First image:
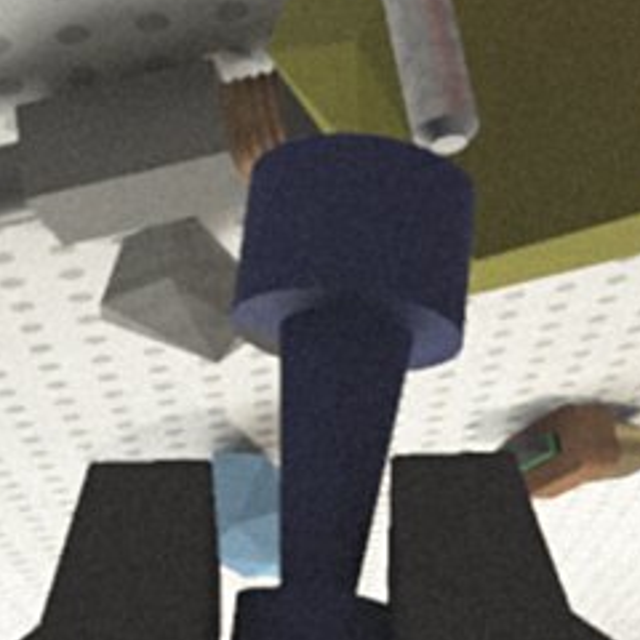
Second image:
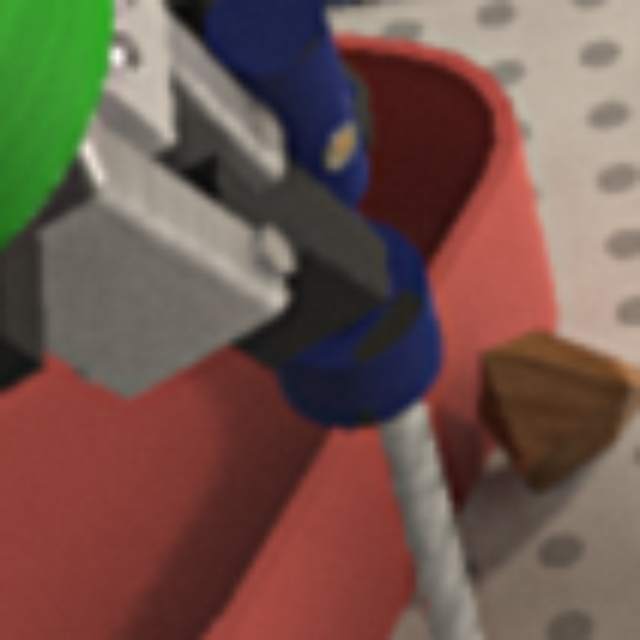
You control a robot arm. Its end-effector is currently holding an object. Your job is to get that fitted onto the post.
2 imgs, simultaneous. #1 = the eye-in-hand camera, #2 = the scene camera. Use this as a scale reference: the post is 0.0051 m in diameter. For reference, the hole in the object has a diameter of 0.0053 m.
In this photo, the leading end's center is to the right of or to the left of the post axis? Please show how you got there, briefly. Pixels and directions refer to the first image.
Leading end at (363, 185), post at (449, 144)
Gap along the axis ≈ 3.1 mm
Pushed straight on, it lands at (355, 148)
Its miss has a component of 92.2 px to the left
Scale that way ≈ 13.39 px/mm
Offset = 92.2 / 13.39 = 6.9 mm
So: Left
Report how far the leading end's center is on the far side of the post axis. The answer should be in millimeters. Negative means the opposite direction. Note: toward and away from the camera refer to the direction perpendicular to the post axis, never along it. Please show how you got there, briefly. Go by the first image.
The first image: leading end at (363, 185), post at (449, 144)
The second image: leading end at (360, 357), post at (378, 329)
Let g be the gap along the axis, d the offset away from the first image's camera, and s the offset to the right in the first image
s ≈ -6.9 mm
In the first image it looks 1.4 mm out along the axis: 0.89 g + 0.45 d + 0.01 s = 1.4
In the second image it looks -2.4 mm across the axis (right is positive): 1.0 d - 0.05 s = -2.4
Solving: g = 3.0 mm, d = -2.7 mm
So: -2.7
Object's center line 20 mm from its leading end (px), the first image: (334, 443)
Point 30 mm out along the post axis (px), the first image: (533, 525)
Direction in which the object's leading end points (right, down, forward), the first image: [0.11, -0.94, 0.32]
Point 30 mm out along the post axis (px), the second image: (320, 99)
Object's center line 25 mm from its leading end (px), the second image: (320, 217)
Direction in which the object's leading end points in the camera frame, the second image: [0.04, 0.68, 0.73]
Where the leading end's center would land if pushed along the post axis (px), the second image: (366, 381)
